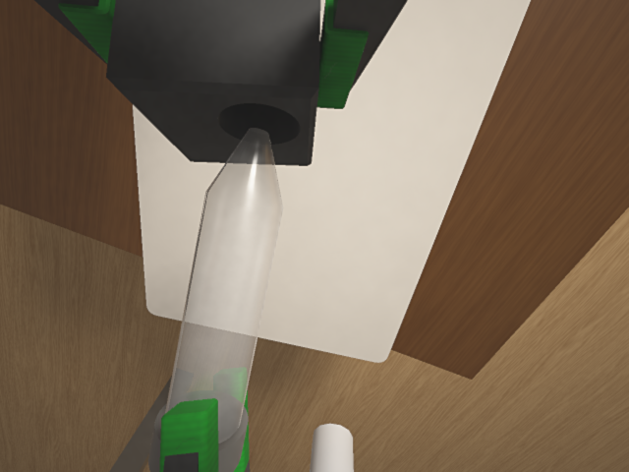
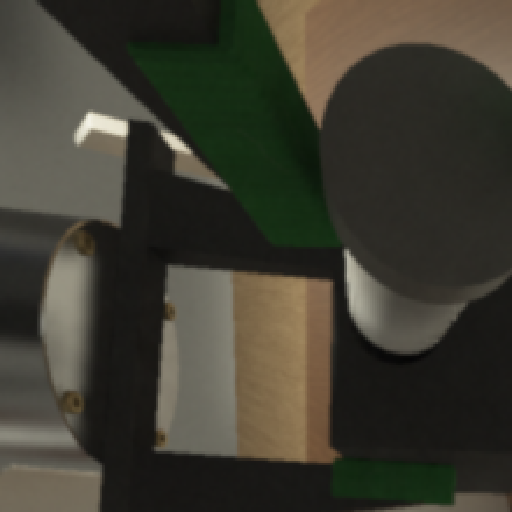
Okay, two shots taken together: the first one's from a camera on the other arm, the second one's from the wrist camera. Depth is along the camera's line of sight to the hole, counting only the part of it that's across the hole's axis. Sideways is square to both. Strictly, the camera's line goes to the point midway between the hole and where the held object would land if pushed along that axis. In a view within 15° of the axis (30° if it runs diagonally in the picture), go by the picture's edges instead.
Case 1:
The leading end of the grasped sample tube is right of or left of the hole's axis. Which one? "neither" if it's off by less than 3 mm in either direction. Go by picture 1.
neither
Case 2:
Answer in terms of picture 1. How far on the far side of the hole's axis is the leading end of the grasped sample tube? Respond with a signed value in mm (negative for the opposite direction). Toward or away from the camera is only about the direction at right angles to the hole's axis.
-0.1
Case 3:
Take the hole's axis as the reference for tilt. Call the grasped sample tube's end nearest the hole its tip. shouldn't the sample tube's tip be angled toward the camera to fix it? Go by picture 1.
no
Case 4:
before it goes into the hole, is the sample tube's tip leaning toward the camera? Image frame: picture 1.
yes
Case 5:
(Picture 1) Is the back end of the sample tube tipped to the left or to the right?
left
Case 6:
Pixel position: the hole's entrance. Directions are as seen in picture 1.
(260, 126)
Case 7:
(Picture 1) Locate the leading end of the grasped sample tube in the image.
(259, 131)
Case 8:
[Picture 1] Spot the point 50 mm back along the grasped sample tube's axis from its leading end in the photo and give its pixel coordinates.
(223, 319)
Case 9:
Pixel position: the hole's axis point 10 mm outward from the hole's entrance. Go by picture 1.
(258, 164)
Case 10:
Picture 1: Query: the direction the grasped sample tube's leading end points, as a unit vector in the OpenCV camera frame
[0.20, -0.98, -0.06]
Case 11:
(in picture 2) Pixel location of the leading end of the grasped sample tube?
(396, 318)
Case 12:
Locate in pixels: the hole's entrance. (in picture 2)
(397, 319)
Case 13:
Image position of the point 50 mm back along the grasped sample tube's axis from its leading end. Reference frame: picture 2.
(413, 260)
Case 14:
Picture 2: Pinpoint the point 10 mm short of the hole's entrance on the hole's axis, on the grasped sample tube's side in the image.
(390, 302)
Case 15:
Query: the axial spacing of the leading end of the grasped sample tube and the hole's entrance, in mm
1.3 mm
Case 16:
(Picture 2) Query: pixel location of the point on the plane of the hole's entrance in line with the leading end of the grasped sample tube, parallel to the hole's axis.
(397, 320)
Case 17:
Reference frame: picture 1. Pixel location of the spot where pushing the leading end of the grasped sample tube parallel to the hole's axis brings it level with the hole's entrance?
(259, 126)
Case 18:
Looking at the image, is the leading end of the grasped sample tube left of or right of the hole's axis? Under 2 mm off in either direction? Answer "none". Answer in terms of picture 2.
none
